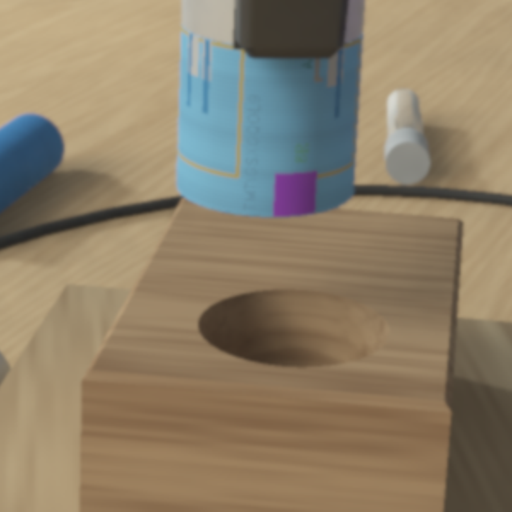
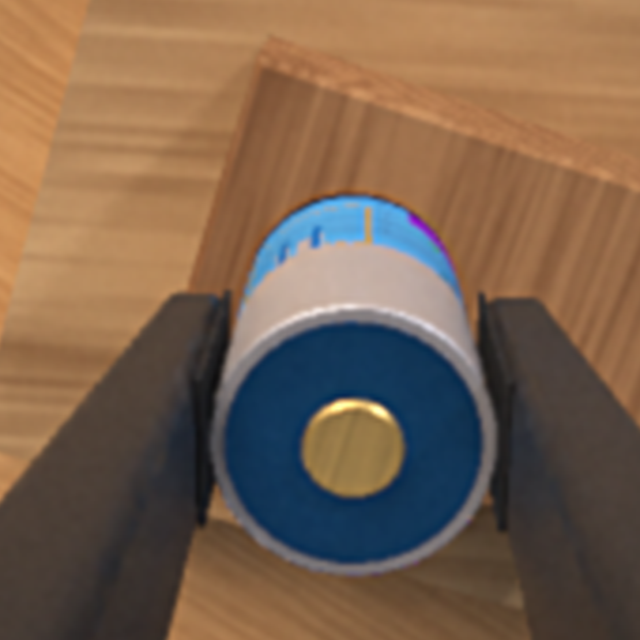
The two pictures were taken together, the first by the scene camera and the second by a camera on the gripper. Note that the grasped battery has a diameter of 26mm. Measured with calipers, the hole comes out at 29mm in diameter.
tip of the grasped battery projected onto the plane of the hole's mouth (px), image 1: (259, 327)
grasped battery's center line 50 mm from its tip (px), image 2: (353, 446)
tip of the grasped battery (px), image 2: (352, 300)
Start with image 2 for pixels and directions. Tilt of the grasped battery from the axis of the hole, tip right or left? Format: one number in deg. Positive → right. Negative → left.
0
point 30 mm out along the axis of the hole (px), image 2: (350, 362)
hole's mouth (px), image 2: (351, 296)
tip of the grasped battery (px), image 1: (265, 189)
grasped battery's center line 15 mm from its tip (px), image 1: (269, 90)
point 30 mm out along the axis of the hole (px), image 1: (304, 136)
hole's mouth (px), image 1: (294, 326)
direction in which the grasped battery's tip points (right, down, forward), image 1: [-0.06, 0.96, 0.27]
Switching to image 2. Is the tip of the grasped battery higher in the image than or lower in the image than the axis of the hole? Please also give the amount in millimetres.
higher, 5.3 mm
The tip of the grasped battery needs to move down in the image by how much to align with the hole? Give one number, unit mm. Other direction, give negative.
+5.3
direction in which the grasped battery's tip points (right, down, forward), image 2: [0.01, -0.31, 0.95]
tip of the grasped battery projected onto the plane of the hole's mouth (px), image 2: (353, 259)
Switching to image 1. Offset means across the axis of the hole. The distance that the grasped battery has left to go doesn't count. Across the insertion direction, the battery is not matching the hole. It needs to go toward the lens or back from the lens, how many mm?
Back from the lens, 0.9 mm.
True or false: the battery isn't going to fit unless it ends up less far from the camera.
False
